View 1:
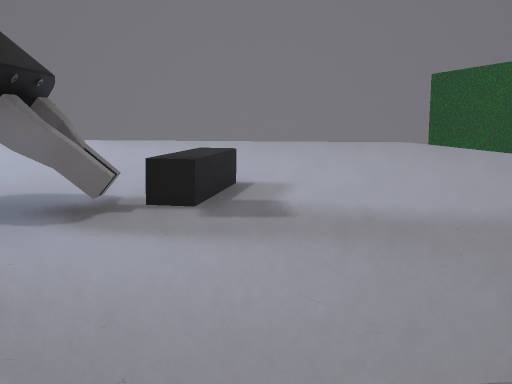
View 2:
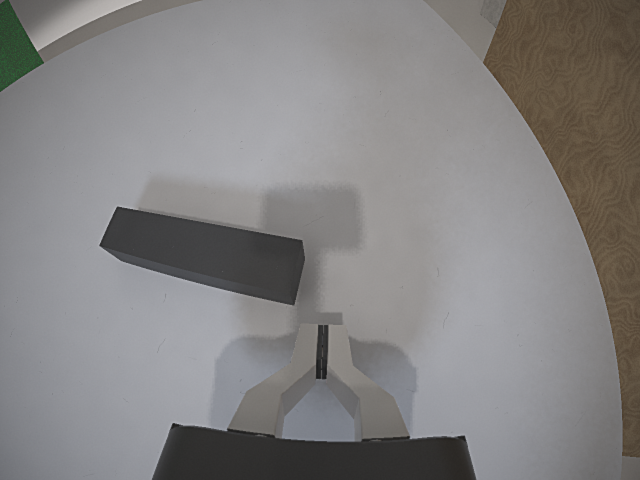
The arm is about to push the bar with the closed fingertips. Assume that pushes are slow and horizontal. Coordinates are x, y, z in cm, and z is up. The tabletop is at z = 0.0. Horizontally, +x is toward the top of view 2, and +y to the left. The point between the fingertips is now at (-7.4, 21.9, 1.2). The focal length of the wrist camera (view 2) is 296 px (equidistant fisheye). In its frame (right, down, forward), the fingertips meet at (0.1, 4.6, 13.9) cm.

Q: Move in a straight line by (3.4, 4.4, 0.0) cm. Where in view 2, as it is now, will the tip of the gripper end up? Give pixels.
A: (239, 268)

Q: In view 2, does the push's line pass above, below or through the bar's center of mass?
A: Above it

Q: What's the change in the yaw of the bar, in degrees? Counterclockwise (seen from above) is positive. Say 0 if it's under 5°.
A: 14

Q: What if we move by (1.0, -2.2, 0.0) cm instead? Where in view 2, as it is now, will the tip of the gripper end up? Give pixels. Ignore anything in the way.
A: (367, 314)

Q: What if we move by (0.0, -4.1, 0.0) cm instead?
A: (405, 332)
